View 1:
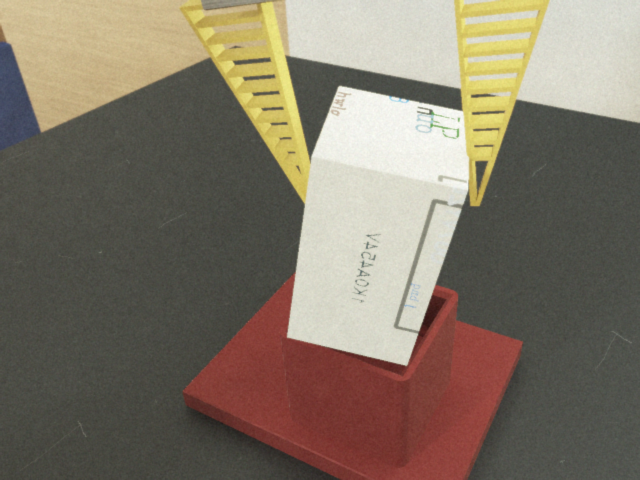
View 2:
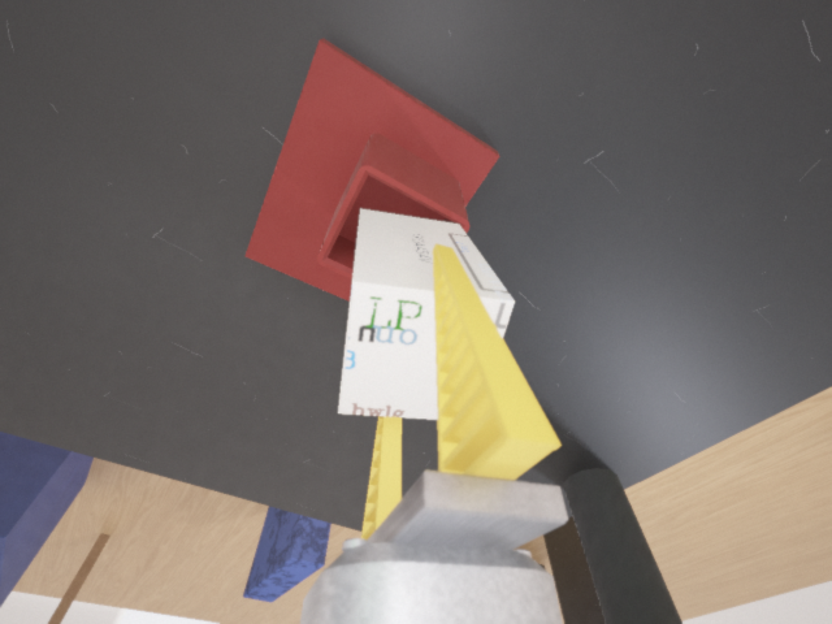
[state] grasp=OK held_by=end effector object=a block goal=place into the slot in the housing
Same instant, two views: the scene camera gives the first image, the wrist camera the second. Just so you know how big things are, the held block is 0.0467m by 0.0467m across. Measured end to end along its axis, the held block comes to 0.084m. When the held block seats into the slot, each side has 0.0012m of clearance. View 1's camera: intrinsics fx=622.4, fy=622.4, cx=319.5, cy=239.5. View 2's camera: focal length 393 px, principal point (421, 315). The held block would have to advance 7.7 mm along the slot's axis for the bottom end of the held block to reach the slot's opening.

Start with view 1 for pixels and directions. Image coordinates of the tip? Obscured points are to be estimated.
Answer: (355, 308)

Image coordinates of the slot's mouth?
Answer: (370, 312)

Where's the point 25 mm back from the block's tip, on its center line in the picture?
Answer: (366, 264)

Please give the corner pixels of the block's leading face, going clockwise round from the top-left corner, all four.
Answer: (312, 259), (415, 283), (405, 365), (288, 337)

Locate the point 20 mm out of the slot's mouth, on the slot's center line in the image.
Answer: (370, 275)

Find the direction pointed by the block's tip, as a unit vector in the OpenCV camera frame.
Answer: [-0.12, 0.75, 0.65]

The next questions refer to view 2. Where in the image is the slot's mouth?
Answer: (391, 243)

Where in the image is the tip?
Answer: (402, 263)

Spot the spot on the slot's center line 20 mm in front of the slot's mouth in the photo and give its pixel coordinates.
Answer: (389, 264)

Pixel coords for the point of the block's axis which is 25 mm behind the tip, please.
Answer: (406, 283)

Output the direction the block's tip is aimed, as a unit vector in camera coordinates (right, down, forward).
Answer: [-0.11, -0.47, 0.87]

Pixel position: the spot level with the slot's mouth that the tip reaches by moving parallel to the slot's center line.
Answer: (403, 255)

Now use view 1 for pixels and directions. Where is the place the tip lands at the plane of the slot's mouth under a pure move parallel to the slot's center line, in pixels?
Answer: (356, 322)

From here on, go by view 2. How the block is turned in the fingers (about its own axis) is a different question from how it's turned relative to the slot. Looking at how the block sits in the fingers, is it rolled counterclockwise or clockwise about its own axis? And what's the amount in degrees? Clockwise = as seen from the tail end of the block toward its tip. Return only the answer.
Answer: 6.1° counterclockwise

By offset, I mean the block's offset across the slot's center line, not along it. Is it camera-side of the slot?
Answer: No.

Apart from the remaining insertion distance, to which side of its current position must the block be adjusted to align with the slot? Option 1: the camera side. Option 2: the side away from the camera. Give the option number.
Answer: 1

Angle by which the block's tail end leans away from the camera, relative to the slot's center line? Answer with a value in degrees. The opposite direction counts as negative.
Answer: -10.8

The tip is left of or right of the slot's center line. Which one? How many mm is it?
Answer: 6.3 mm right

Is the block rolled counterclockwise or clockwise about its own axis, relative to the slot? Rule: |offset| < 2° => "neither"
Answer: Counterclockwise

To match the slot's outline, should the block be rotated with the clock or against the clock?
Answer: with

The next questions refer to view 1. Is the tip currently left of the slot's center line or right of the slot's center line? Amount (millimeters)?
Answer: 6.3 mm left
